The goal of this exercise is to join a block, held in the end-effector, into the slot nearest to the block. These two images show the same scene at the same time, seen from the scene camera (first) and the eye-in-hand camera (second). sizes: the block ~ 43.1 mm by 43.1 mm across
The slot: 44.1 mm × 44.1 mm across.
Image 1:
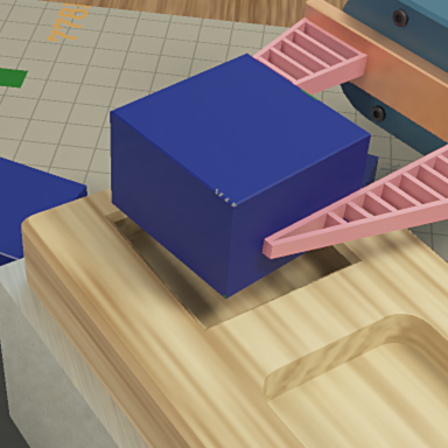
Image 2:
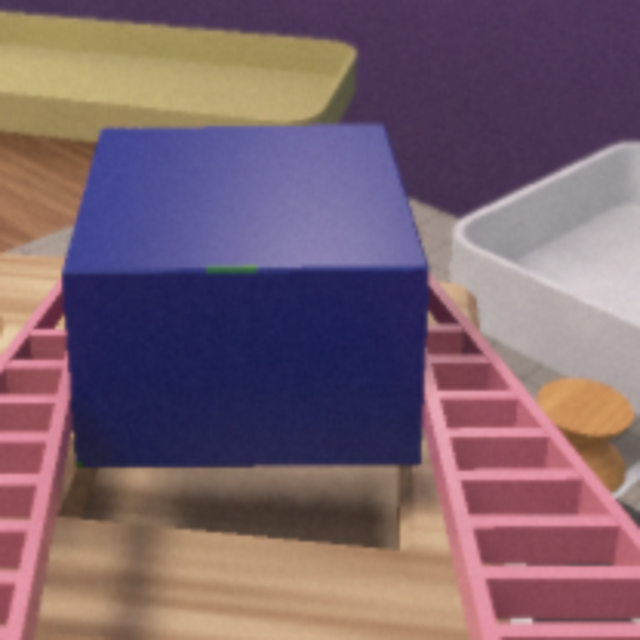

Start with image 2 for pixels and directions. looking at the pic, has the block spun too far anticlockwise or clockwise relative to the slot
anticlockwise
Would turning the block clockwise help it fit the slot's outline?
Yes.
